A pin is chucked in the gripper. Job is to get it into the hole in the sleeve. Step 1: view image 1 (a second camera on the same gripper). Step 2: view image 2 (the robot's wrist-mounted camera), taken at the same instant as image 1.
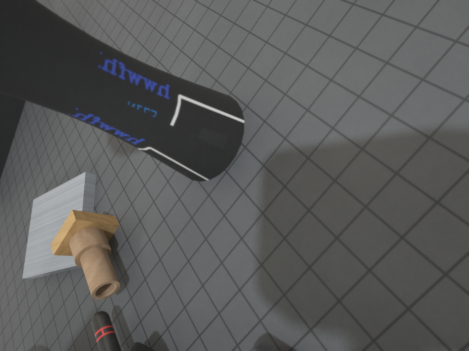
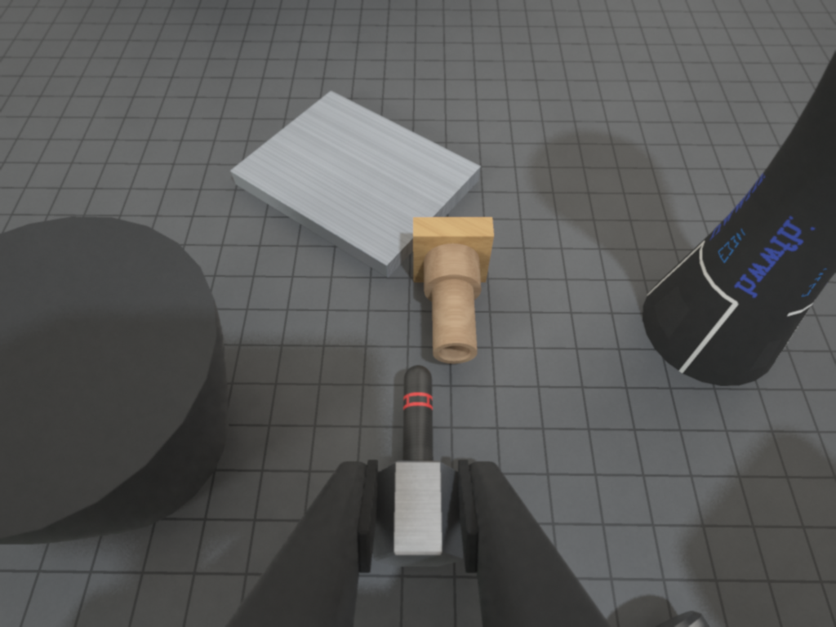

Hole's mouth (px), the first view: (106, 290)
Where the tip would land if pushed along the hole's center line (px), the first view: (95, 306)
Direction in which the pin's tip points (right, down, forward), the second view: [0.00, -0.85, 0.53]
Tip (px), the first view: (98, 313)
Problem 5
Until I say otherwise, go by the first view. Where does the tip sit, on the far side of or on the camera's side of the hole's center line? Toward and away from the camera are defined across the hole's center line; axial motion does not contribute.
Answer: Far side
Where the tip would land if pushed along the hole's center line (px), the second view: (417, 354)
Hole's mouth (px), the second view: (455, 353)
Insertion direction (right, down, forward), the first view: [-0.53, -0.59, 0.61]
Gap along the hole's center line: 0.003 m
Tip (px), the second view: (417, 366)
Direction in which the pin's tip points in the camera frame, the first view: [-0.53, -0.59, 0.61]
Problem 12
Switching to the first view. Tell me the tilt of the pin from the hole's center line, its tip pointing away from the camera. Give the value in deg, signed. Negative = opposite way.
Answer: 0
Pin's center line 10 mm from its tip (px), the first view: (105, 335)
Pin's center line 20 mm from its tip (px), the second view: (417, 447)
